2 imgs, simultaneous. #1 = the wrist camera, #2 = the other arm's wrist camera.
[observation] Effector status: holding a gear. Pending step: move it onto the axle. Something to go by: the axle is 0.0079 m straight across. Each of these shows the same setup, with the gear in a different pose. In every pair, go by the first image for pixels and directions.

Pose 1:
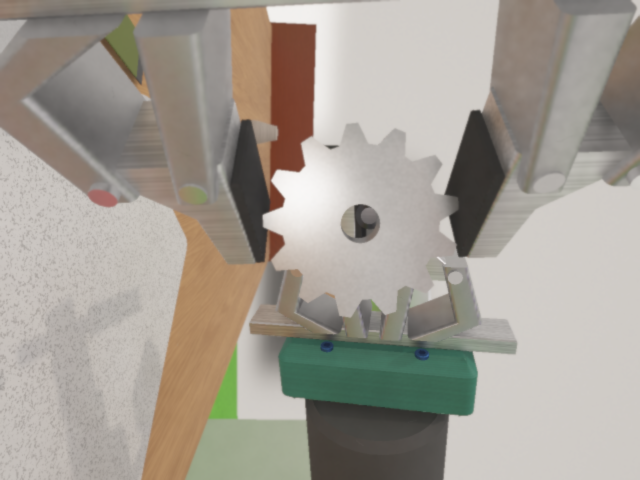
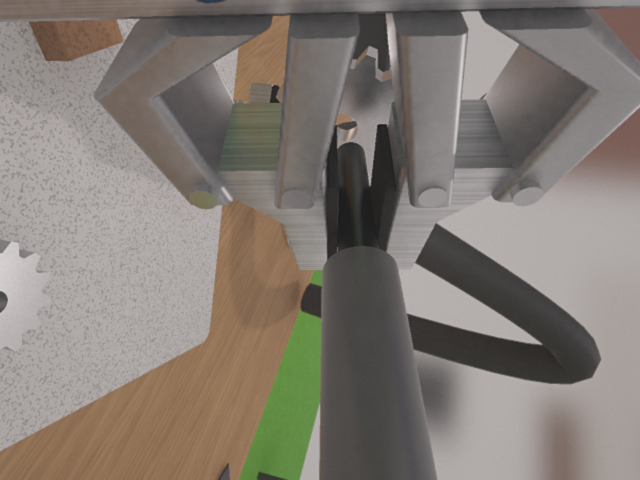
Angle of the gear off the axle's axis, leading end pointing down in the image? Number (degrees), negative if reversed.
0
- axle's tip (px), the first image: (369, 215)

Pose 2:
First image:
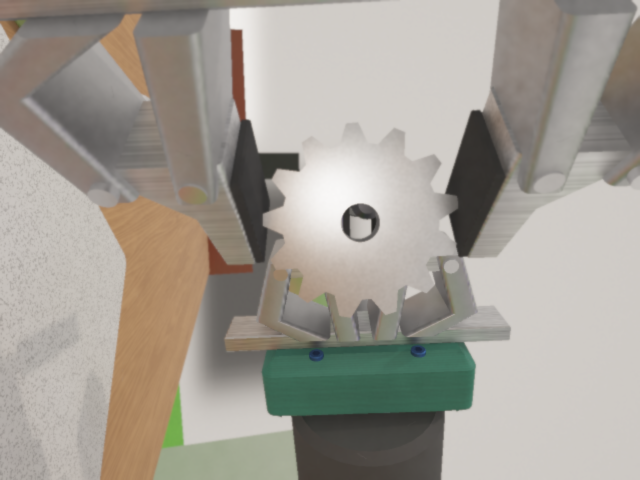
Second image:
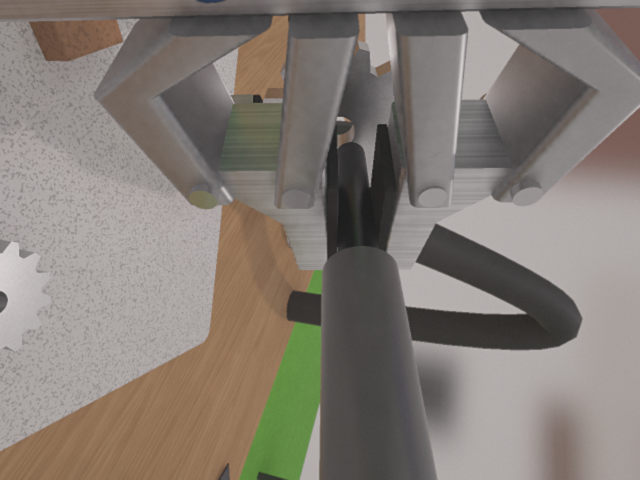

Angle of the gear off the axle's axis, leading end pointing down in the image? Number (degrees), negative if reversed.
2
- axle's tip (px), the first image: (367, 204)
